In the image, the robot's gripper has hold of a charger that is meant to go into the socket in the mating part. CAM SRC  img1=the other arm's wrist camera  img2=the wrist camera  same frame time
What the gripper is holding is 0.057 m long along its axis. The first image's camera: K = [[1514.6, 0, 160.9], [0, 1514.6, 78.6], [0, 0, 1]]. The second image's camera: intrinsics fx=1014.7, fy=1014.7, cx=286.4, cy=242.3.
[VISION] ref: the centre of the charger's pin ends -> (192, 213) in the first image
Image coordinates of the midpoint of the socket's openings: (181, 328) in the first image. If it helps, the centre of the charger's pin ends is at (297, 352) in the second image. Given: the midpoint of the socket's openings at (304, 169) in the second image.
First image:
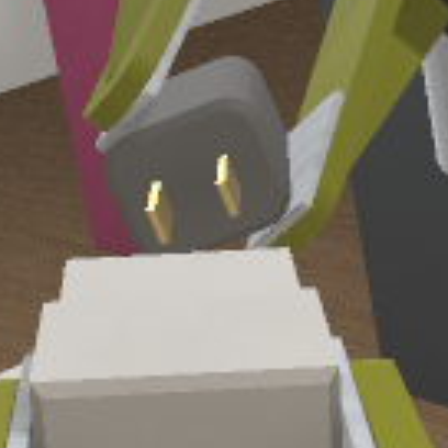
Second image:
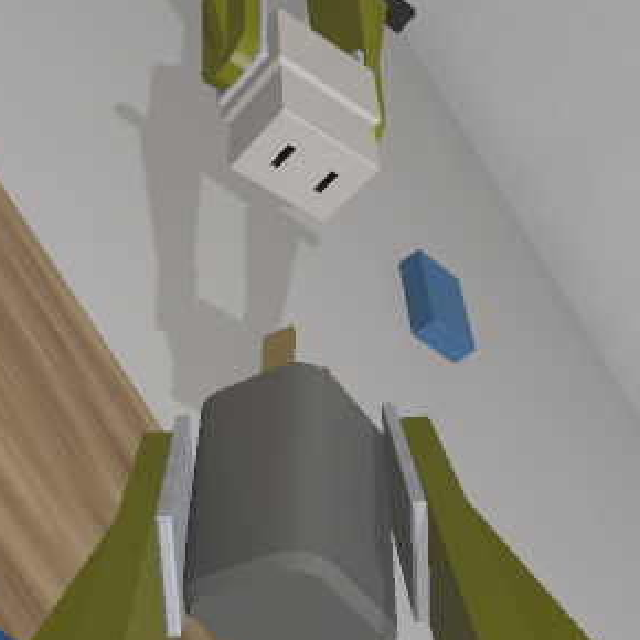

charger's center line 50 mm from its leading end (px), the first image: (203, 137)
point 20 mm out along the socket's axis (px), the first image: (178, 275)
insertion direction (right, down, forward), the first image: [0.01, 0.22, -0.98]
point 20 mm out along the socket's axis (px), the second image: (308, 226)
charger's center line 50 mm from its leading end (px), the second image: (290, 588)
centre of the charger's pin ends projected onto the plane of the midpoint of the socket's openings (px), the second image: (288, 170)
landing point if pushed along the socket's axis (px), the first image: (204, 345)
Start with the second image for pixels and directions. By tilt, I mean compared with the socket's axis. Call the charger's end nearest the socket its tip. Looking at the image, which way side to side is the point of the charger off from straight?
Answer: Right
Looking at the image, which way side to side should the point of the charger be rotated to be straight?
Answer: Left
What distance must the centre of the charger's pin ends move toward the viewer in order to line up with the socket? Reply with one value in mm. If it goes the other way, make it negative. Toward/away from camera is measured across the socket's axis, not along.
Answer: 0.0
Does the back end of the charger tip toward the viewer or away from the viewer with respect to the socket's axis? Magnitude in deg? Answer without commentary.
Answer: toward, 2.6°
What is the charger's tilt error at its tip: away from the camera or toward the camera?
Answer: The tip is off by 2.6° away from the camera.
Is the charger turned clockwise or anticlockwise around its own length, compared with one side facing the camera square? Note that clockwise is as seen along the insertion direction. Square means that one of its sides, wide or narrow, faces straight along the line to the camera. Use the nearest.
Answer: anticlockwise
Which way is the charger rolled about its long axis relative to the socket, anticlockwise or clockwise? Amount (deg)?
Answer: clockwise, 20.0°
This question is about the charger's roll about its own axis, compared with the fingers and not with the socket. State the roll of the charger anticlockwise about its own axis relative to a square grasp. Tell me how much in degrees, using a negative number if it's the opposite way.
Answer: 30.0
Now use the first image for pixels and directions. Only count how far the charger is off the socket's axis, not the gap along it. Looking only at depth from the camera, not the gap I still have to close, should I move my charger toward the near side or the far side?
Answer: Toward the near side.
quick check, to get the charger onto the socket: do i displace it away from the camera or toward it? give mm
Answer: toward the camera, 2.6 mm
